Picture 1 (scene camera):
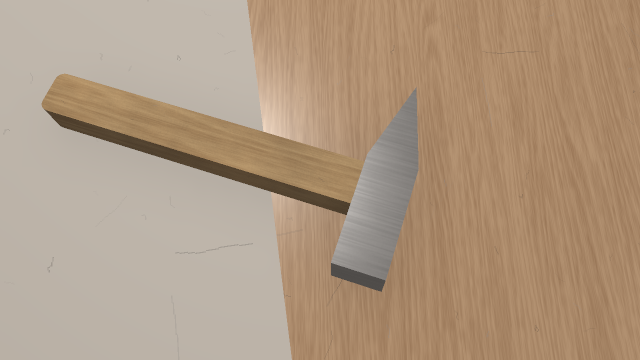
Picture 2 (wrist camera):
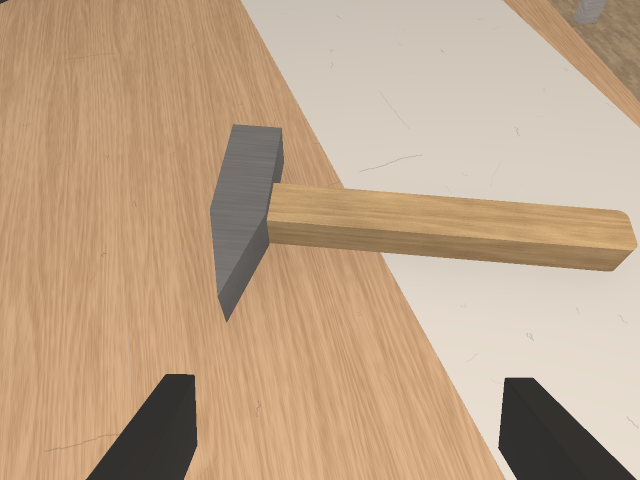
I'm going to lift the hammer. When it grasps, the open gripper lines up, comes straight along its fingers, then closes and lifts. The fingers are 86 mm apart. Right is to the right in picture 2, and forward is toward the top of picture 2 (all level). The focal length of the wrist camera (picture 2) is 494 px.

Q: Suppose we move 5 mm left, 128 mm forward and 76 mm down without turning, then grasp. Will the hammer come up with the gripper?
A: No.
